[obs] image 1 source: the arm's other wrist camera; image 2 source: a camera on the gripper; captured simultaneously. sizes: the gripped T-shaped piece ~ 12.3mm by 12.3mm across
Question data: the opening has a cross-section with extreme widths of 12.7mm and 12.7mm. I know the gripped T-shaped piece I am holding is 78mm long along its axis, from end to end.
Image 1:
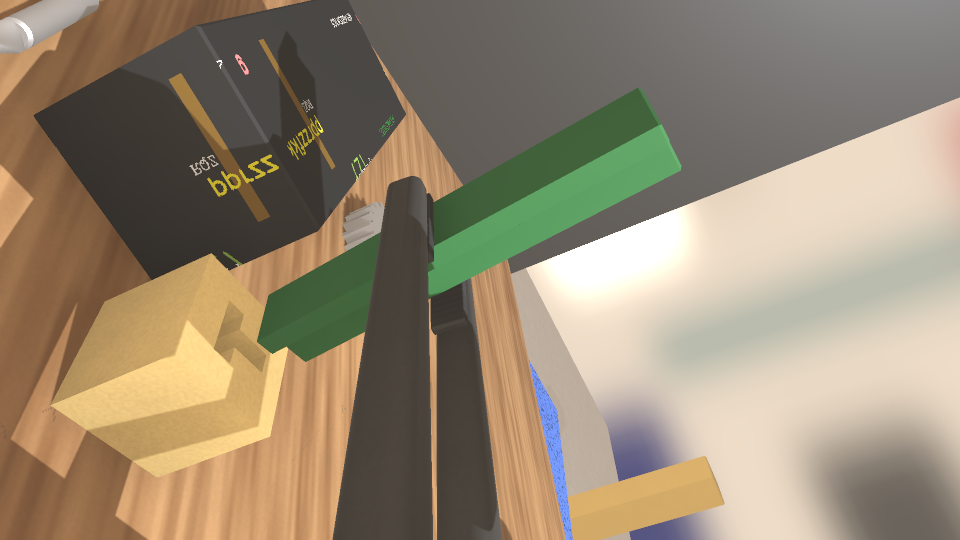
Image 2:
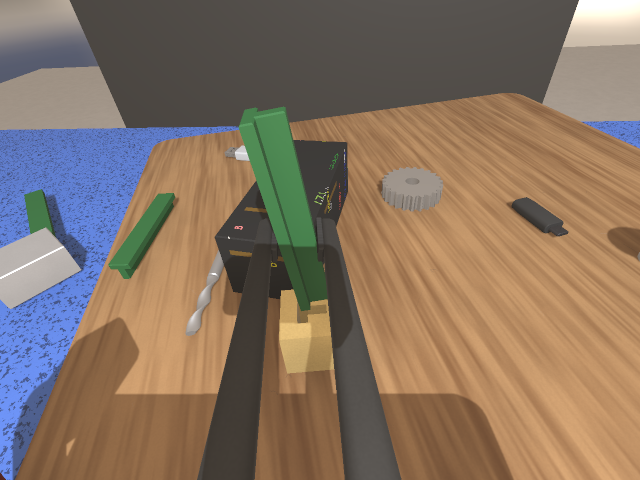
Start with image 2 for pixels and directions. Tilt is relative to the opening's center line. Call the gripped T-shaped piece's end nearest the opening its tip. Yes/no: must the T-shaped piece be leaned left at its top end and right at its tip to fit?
no

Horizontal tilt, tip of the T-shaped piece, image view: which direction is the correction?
Left
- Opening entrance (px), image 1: [243, 344]
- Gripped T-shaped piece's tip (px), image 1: [283, 337]
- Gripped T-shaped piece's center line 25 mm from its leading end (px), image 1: [390, 280]
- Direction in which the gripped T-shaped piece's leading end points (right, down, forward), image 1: [-0.85, 0.44, 0.30]
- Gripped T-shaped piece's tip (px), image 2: [315, 297]
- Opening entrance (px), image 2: [311, 309]
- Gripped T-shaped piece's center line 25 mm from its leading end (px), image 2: [303, 254]
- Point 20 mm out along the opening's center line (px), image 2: [307, 278]
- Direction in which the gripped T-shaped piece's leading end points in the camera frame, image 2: [0.17, 0.75, 0.64]
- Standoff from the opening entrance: 7.7 mm
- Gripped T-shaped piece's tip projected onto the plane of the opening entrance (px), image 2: [316, 309]
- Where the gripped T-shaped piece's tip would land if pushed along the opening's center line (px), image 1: [250, 350]
